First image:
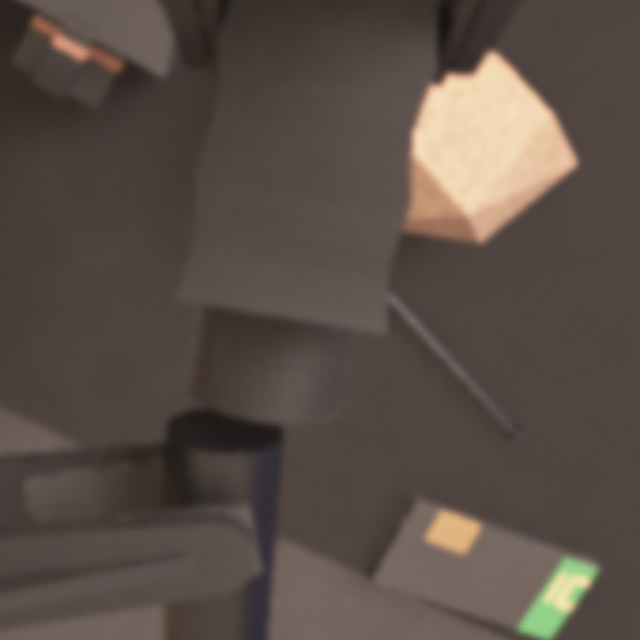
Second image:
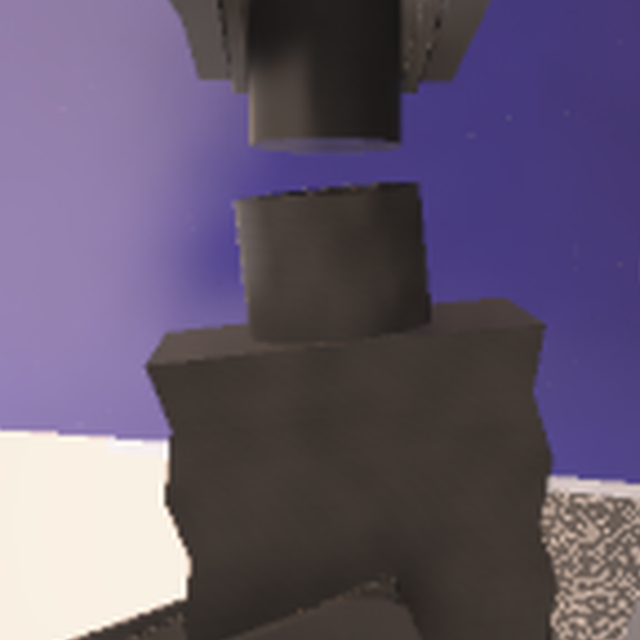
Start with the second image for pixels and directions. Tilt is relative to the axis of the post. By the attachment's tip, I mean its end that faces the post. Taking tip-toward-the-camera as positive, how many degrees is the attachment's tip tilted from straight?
6 degrees

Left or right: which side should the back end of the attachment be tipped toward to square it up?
Left

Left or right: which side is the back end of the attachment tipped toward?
Right

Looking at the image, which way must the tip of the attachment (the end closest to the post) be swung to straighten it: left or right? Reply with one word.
right

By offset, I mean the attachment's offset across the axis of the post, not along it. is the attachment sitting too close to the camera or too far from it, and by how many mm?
too far from the camera, 5.3 mm

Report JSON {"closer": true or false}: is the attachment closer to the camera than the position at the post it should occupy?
{"closer": false}
